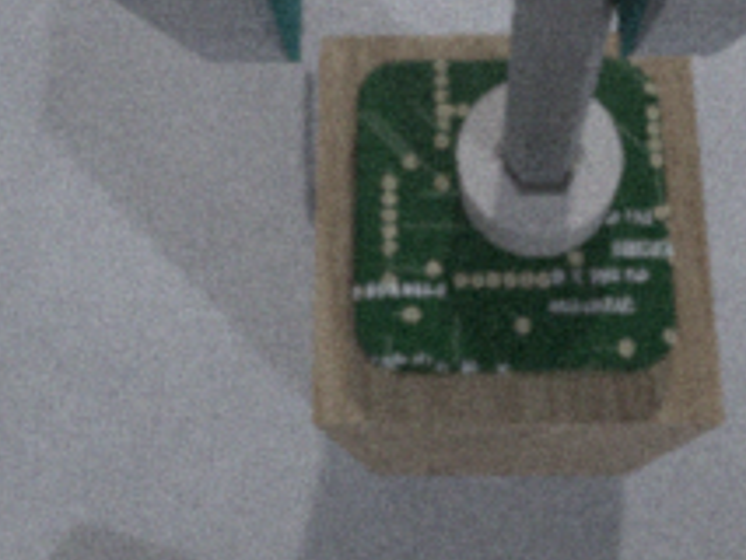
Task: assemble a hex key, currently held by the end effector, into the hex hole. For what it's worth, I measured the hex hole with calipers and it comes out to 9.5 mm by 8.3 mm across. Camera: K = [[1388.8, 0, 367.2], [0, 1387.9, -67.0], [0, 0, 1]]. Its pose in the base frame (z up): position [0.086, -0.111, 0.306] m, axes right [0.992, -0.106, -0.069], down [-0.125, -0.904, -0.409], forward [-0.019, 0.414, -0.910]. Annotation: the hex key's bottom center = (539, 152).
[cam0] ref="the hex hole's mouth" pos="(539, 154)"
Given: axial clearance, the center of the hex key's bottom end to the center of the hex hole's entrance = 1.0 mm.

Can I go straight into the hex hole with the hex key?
Yes. It's lined up and straight, so slide it straight in.
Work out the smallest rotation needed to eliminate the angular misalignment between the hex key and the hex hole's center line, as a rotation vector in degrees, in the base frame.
[0, 0, 0]
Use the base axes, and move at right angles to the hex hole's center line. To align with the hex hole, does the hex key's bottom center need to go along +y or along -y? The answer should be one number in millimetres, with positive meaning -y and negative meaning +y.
0
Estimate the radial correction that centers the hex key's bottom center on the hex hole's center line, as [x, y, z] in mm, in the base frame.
[0.0, 0.0, 0.0]
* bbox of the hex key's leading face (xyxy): [508, 125, 570, 180]
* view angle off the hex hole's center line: 15.4 degrees
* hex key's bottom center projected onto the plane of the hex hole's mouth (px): (538, 154)
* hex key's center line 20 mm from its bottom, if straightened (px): (547, 102)
